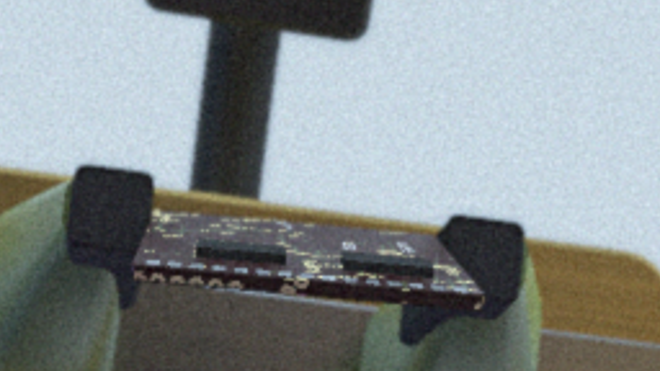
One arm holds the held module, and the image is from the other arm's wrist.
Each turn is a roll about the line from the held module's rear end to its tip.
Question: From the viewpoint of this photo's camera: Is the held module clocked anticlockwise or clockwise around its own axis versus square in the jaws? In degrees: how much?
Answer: 3° anticlockwise
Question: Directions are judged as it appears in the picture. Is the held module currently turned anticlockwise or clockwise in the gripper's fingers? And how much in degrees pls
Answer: 3° anticlockwise
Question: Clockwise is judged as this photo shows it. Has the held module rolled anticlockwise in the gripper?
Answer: Yes
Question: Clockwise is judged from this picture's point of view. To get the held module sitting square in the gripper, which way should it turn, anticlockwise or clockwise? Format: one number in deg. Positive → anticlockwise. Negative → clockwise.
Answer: -3
